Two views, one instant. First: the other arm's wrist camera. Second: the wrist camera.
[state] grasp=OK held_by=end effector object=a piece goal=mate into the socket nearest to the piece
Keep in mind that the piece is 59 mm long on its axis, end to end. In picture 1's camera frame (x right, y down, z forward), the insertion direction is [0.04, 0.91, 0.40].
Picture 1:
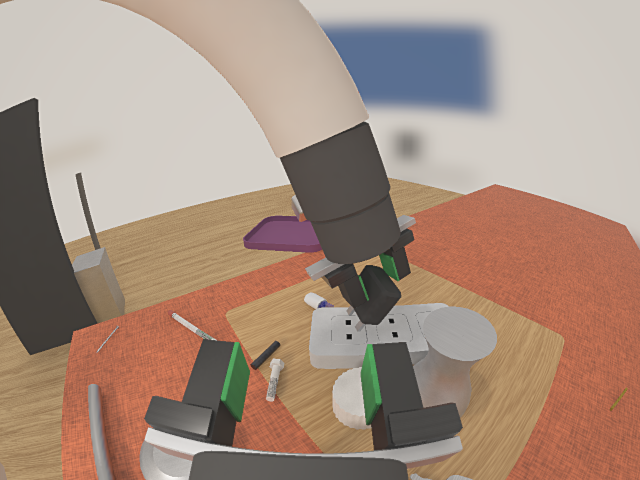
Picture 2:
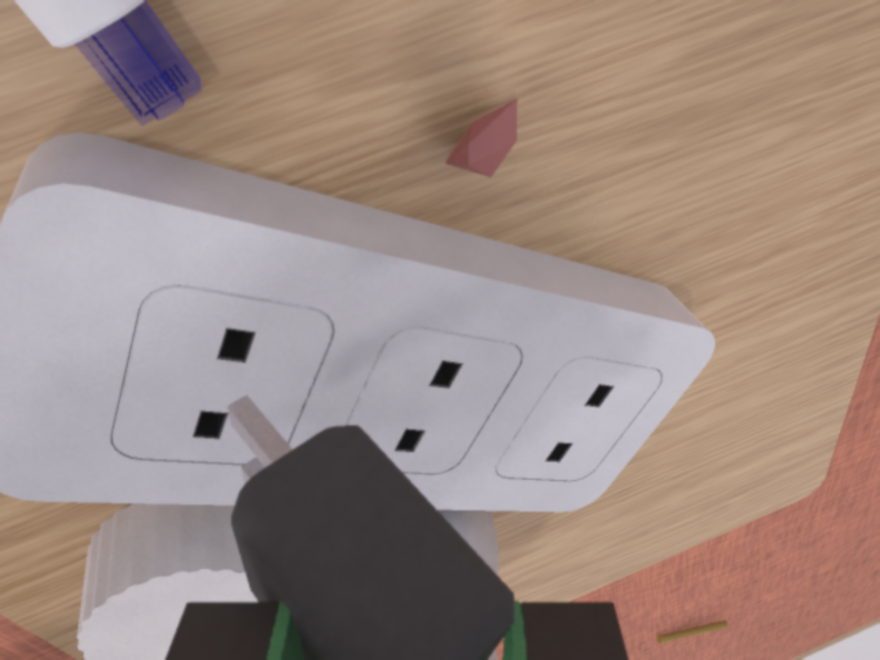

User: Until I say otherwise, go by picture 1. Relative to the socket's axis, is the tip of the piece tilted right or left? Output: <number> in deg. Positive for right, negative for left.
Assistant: -29

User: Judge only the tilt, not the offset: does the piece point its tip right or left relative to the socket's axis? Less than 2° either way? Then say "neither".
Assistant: Left

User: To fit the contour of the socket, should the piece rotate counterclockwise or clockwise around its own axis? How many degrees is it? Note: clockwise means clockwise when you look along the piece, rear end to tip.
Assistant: Clockwise, 24°

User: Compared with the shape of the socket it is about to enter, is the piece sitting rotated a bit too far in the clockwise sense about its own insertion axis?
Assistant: No

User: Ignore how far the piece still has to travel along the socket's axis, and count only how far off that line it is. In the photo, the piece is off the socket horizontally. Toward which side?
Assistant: The right side

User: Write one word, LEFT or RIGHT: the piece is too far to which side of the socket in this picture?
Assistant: RIGHT
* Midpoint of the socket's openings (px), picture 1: [348, 329]
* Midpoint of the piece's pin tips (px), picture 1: [352, 321]
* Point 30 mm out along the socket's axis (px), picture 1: [349, 307]
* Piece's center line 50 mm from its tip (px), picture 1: [379, 285]
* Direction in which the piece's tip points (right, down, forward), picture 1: [-0.44, 0.81, 0.39]
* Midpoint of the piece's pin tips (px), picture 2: [244, 440]
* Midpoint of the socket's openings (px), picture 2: [222, 387]
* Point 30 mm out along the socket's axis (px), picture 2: [231, 505]
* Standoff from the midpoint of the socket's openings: 13 mm
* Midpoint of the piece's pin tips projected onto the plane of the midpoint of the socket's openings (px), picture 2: [239, 394]
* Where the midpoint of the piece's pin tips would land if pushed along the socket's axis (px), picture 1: [352, 330]

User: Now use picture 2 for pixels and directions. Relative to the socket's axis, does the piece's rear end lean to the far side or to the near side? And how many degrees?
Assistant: Far side, 10°
